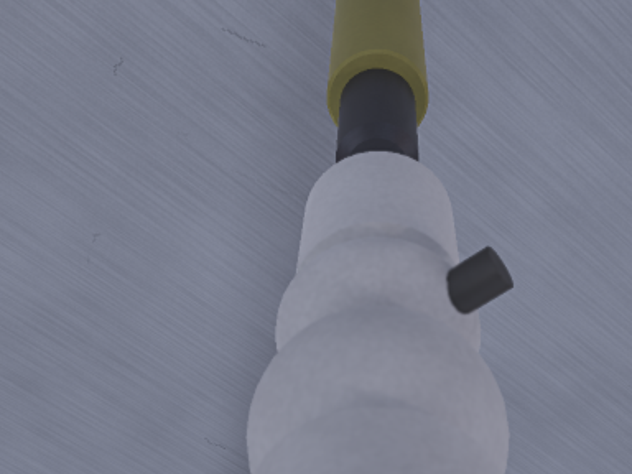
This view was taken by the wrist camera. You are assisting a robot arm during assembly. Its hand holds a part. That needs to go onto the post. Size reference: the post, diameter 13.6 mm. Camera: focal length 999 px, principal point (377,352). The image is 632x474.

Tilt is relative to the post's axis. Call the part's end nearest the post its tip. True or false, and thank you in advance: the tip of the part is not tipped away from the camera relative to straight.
False

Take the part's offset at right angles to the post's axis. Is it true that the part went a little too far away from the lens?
No

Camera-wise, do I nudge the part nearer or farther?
farther

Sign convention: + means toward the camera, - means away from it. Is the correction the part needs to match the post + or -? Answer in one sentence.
The correction is -.
